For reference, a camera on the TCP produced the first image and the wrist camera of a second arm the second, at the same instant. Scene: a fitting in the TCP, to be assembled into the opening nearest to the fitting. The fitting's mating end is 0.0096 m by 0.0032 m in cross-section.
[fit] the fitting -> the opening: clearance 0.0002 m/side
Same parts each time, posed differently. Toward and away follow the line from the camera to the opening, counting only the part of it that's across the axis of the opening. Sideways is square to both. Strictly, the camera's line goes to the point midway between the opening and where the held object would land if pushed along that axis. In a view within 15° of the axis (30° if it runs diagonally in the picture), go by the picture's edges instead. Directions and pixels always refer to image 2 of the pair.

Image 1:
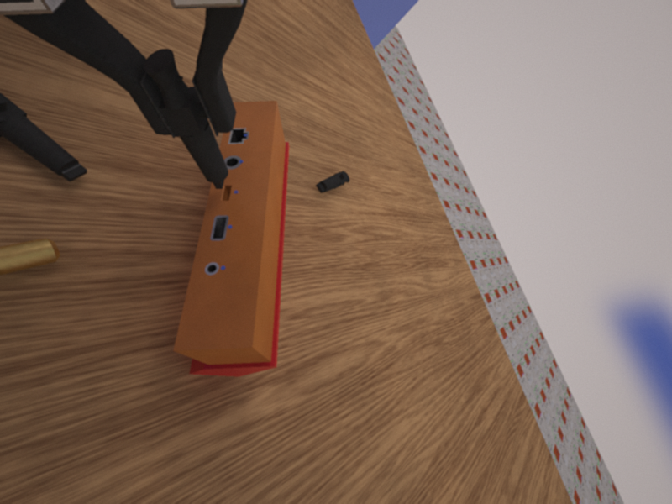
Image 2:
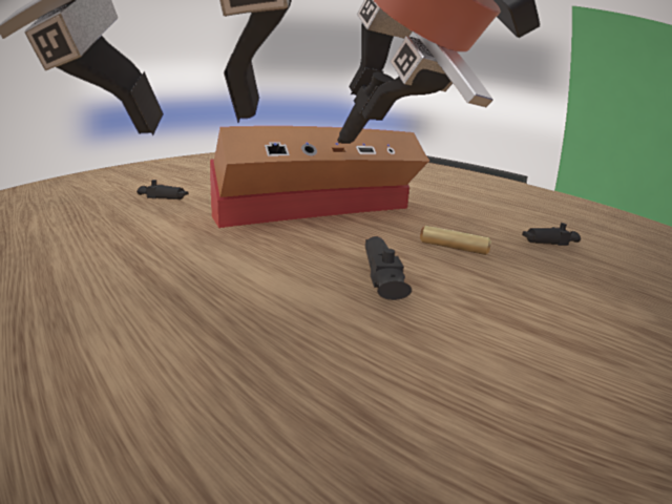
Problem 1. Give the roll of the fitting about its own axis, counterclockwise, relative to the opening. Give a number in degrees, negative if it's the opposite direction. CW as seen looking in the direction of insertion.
0

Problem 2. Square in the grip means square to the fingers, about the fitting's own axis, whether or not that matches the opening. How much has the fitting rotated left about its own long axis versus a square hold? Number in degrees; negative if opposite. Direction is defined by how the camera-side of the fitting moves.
0

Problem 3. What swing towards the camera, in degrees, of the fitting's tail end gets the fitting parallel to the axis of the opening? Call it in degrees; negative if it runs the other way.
0

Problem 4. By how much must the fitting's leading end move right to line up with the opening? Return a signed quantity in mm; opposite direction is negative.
0.0

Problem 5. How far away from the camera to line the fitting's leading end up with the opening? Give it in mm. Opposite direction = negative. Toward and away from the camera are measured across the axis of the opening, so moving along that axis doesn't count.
0.0

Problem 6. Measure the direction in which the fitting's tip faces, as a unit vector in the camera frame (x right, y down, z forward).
[-0.40, 0.43, 0.81]

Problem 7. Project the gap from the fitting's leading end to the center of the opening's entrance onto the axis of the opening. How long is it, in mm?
7.9 mm

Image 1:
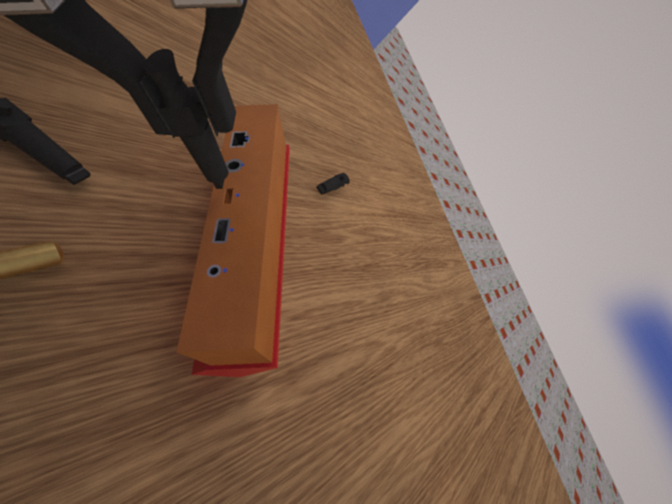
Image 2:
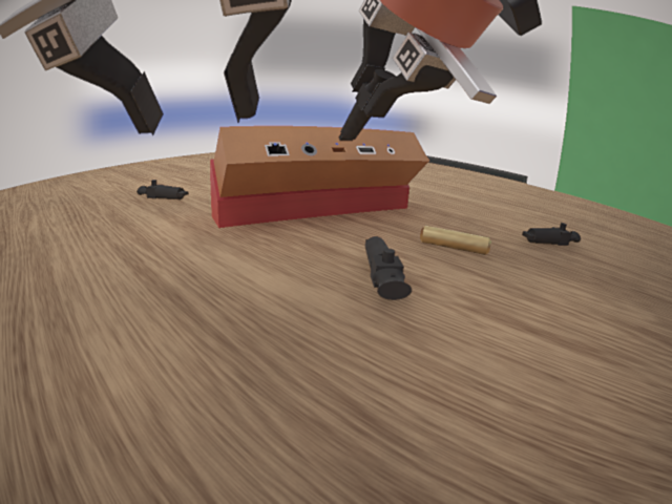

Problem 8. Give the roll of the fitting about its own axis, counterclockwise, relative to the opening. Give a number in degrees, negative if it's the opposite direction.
0

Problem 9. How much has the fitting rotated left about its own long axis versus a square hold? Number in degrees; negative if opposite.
0

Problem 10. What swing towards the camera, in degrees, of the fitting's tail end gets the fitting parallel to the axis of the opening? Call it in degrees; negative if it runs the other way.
0

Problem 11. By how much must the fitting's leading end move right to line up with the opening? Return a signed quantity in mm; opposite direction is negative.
0.0

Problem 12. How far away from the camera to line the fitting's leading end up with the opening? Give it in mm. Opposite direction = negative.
0.0

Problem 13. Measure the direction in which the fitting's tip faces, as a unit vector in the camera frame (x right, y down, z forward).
[-0.40, 0.42, 0.81]

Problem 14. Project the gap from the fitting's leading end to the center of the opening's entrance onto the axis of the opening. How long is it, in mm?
10.3 mm

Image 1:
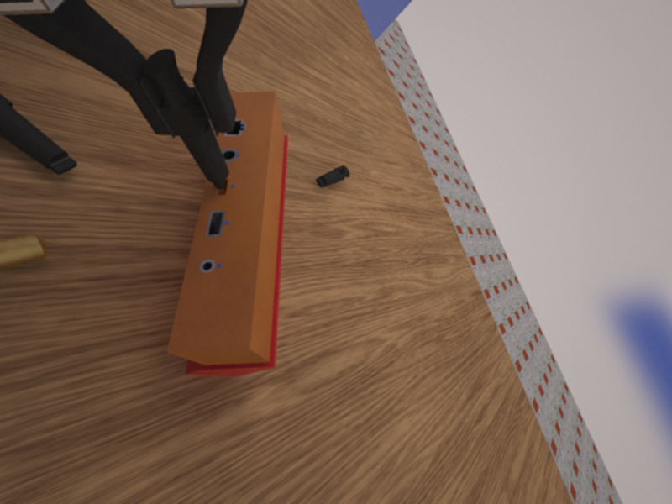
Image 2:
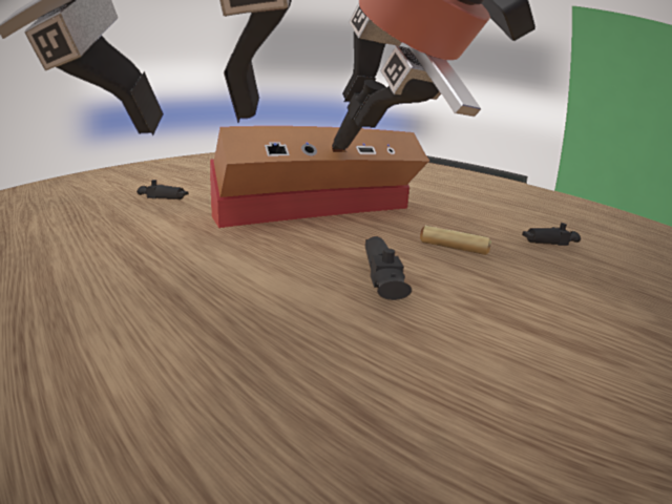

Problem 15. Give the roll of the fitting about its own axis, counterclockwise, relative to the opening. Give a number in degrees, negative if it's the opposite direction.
-4

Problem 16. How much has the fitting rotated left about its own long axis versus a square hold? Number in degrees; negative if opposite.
4

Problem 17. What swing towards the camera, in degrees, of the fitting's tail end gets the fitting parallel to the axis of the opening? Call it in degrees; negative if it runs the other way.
-1

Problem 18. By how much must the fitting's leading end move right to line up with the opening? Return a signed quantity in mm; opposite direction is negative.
1.0

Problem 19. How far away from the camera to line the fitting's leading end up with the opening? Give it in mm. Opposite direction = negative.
1.0

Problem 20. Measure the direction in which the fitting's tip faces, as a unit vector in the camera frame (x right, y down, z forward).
[-0.38, 0.42, 0.82]

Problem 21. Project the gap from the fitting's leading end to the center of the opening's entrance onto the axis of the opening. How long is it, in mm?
1.9 mm

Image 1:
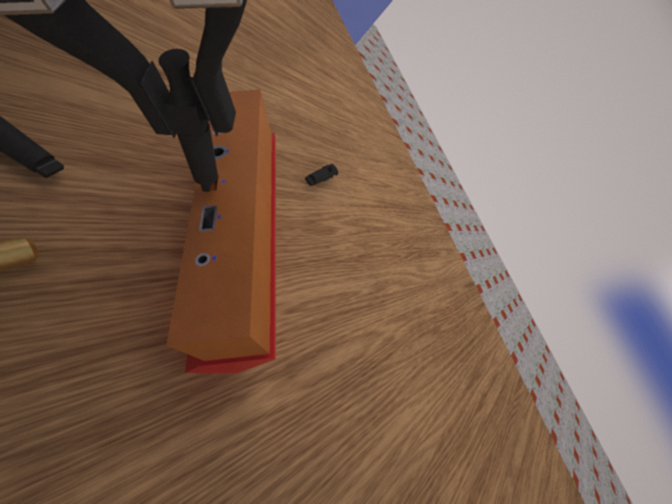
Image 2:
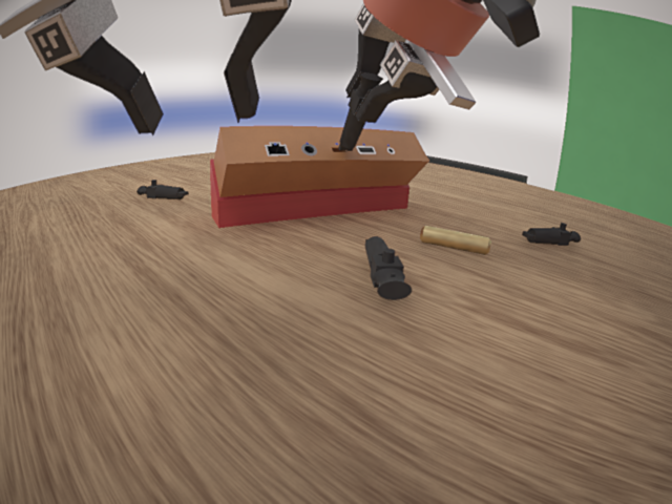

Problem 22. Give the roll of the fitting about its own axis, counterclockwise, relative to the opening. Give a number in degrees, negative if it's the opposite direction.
-4

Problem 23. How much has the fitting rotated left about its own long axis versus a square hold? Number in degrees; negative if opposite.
0

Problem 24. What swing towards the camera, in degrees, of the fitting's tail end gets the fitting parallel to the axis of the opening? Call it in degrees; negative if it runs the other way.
5

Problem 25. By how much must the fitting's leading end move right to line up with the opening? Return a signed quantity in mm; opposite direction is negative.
-3.5

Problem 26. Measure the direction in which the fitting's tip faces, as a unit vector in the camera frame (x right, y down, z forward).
[-0.28, 0.57, 0.77]

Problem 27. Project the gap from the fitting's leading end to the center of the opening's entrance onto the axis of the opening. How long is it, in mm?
2.0 mm
